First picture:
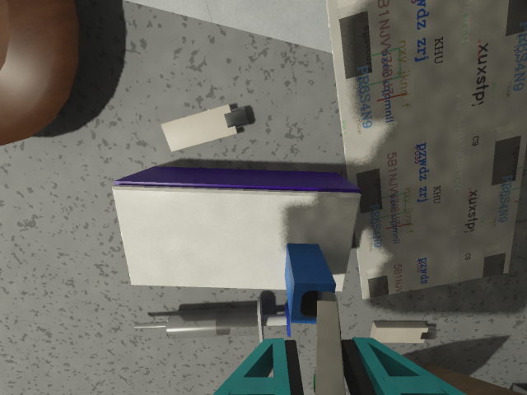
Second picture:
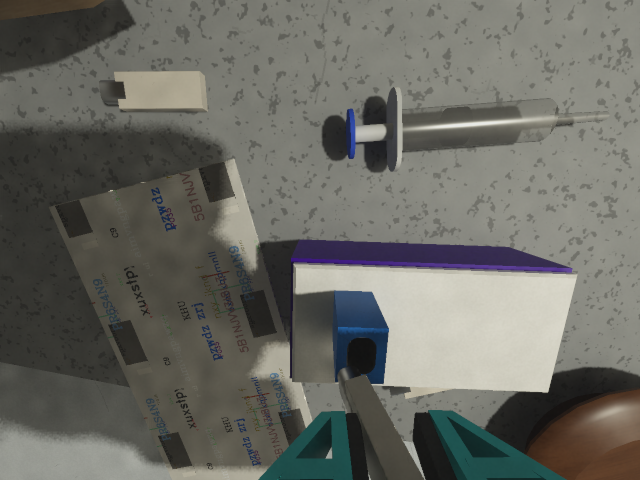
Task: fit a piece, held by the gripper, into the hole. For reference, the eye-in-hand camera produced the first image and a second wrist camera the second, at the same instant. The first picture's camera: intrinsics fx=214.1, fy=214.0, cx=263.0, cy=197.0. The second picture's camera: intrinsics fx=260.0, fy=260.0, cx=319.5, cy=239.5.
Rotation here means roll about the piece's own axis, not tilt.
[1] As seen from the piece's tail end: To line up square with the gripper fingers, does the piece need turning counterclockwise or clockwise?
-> Clockwise
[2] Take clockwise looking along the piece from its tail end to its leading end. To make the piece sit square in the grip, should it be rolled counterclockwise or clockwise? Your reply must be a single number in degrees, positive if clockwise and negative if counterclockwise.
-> 7.3
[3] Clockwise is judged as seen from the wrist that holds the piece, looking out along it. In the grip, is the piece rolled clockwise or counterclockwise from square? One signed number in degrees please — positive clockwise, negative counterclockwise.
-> -7.3
